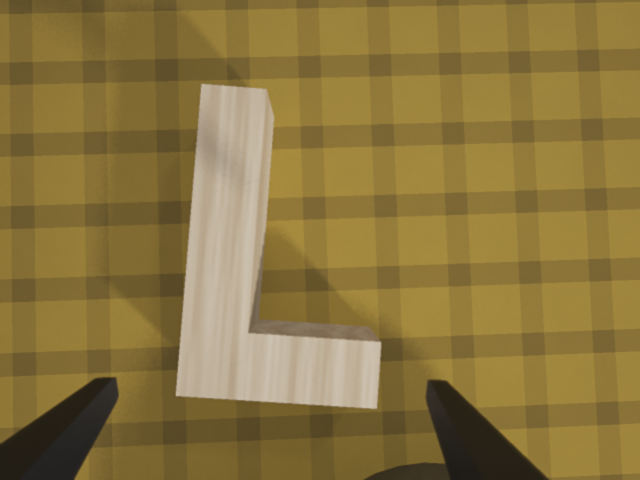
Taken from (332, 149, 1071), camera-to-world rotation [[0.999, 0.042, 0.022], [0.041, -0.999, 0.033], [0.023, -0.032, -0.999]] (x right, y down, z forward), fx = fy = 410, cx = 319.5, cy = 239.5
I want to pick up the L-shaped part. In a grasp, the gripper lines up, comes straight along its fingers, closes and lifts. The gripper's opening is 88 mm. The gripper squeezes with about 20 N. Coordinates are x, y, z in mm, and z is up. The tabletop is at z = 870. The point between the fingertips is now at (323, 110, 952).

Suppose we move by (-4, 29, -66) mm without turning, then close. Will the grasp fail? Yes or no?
No

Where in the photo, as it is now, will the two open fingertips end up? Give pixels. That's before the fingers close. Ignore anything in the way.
(182, 271) and (378, 274)

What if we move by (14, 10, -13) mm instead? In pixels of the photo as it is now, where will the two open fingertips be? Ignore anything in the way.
(183, 341) and (458, 344)

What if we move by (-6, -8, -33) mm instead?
(142, 377) and (384, 379)

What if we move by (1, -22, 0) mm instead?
(117, 467) and (428, 467)

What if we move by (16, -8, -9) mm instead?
(183, 404) and (469, 405)

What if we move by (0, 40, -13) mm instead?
(144, 245) and (419, 249)

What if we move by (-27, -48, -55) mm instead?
(108, 459) and (321, 459)

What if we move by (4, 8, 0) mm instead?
(133, 356) and (441, 359)
